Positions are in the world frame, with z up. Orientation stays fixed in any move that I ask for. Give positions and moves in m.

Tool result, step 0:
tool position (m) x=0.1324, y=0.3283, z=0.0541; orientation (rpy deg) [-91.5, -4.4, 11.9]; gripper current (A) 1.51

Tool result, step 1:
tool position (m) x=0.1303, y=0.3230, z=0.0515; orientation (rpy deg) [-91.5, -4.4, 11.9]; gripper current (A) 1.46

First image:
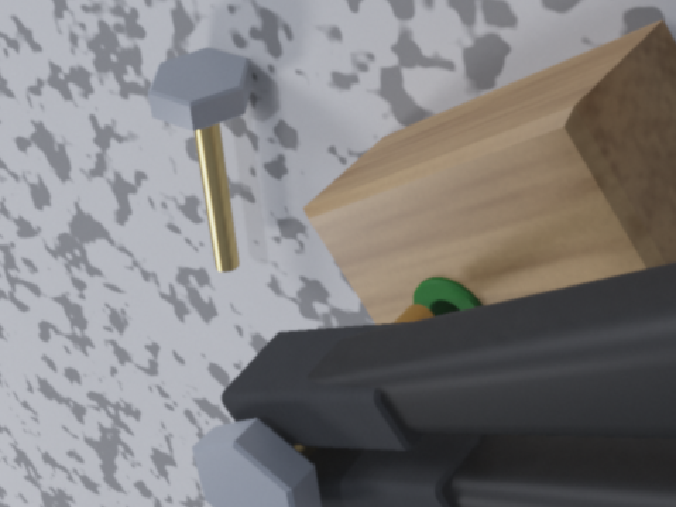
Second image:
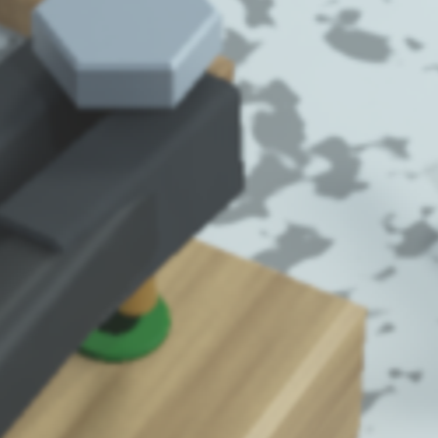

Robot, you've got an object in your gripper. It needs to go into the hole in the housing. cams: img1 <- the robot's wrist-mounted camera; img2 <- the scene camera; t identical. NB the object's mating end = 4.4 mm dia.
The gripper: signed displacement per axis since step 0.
x=-0.0021, y=-0.0053, z=-0.0026
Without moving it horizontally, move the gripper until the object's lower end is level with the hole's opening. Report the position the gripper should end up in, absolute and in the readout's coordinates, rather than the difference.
x=0.1303, y=0.3230, z=0.0473
